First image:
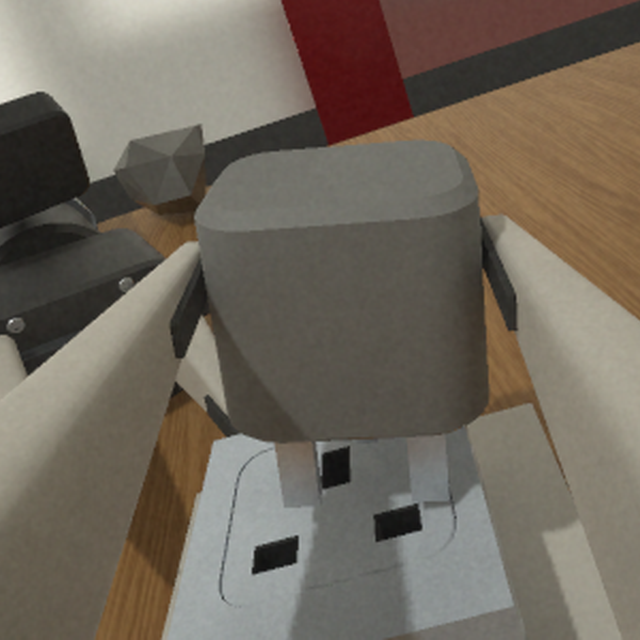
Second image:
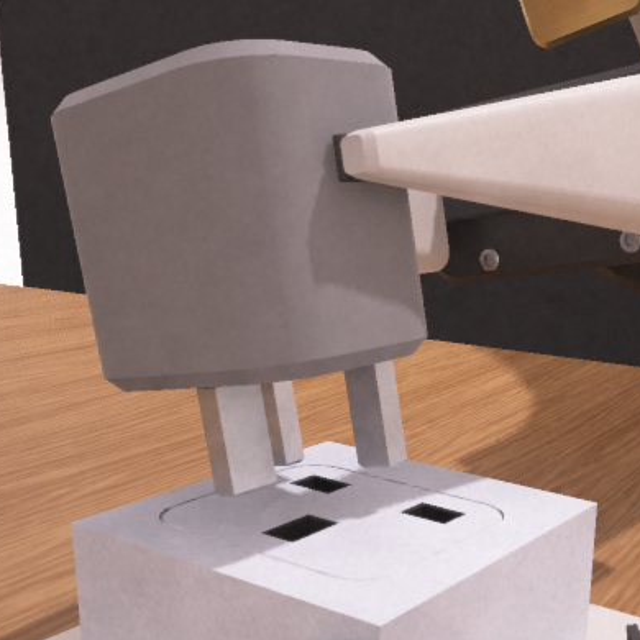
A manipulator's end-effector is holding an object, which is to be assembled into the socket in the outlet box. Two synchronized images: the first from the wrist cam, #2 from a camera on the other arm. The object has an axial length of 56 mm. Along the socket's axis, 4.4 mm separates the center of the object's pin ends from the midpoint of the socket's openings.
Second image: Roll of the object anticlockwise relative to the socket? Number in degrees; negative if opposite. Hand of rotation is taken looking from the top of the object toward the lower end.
-4
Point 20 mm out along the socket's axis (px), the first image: (302, 407)
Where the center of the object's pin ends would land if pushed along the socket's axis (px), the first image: (374, 477)

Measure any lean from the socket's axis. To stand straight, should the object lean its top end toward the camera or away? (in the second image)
toward
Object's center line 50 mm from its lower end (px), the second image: (225, 127)
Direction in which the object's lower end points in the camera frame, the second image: [0.13, 0.97, 0.21]
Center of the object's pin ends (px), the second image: (286, 478)
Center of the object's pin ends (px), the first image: (367, 458)
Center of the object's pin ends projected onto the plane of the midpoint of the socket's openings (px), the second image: (286, 507)
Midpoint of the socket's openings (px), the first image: (335, 496)
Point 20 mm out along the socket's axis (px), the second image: (334, 381)
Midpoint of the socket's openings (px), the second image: (335, 514)
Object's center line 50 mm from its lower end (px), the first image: (340, 207)

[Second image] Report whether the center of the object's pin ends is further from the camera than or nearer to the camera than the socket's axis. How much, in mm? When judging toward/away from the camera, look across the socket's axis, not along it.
Further, 3.4 mm

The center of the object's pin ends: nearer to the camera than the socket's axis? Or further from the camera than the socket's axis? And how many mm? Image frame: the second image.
Further, 3.4 mm
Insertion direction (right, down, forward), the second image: [-0.04, 0.95, 0.32]

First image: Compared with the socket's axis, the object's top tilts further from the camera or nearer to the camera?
Nearer

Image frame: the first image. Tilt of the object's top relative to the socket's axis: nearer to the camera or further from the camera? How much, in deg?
Nearer, 3°

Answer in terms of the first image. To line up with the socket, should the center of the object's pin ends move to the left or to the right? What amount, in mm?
Left, 7.9 mm

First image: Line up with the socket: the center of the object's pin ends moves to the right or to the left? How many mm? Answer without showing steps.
Left, 7.9 mm
